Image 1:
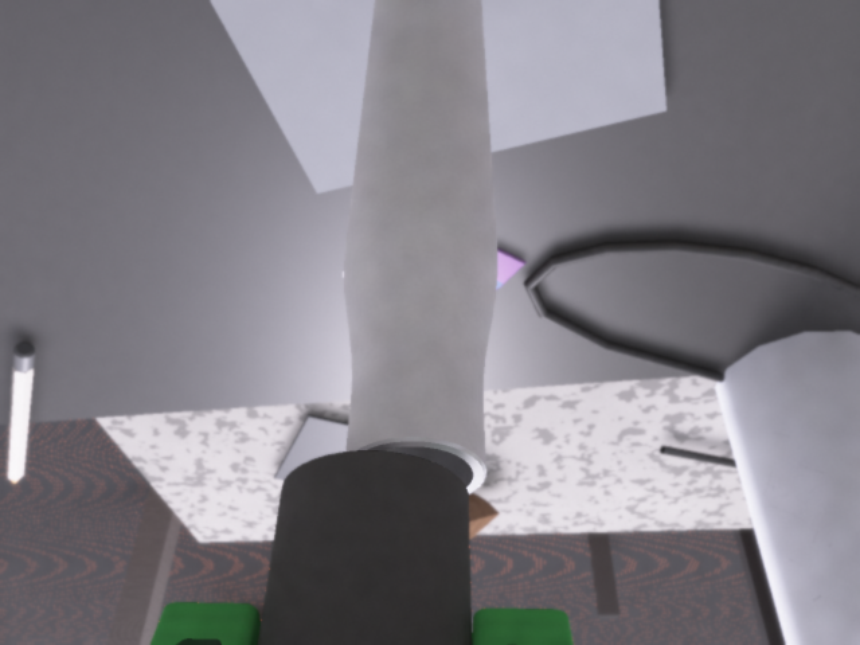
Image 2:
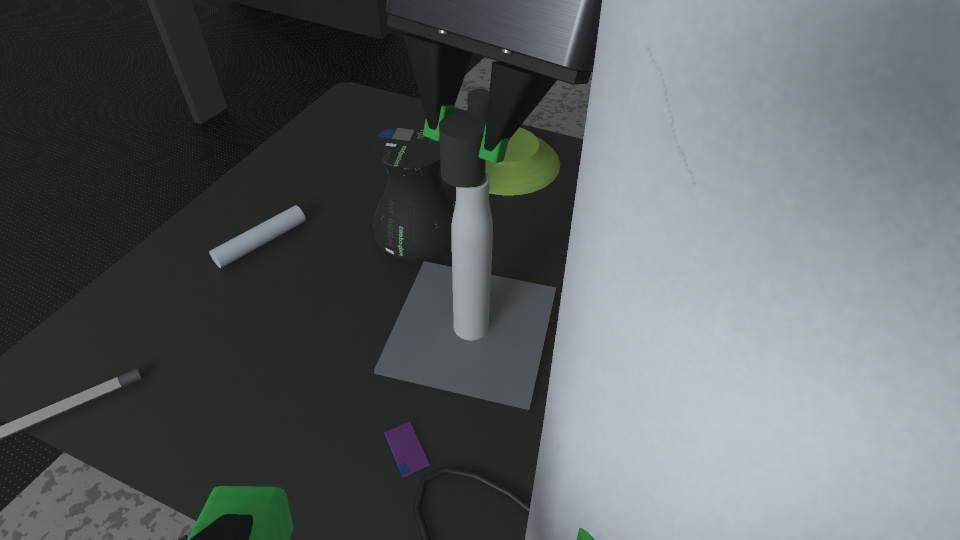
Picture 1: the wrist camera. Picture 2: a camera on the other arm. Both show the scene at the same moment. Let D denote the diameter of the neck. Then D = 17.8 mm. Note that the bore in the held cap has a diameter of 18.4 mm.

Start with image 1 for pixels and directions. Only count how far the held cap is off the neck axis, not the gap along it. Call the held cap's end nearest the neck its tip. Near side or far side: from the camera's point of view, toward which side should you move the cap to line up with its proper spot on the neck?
Near side

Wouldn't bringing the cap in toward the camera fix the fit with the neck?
Yes

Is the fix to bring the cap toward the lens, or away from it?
Toward the lens, 2.0 mm.

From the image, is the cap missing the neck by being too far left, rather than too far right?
Yes

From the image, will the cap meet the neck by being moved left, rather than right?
No

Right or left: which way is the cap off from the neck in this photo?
It's off to the left.
